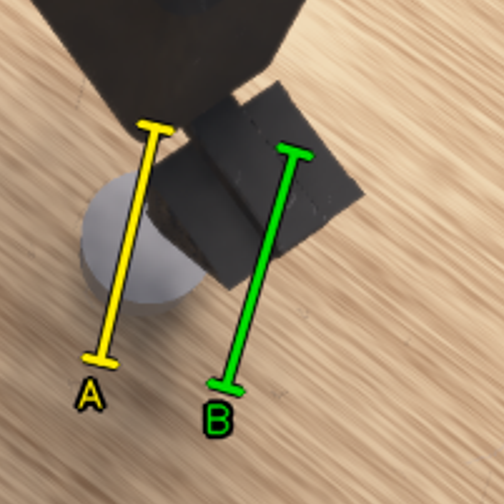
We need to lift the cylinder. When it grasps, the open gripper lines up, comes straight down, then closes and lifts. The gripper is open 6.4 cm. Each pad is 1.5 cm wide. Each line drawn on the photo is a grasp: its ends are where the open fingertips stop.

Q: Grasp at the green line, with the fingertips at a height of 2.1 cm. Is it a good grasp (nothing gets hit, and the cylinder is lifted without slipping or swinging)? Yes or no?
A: No
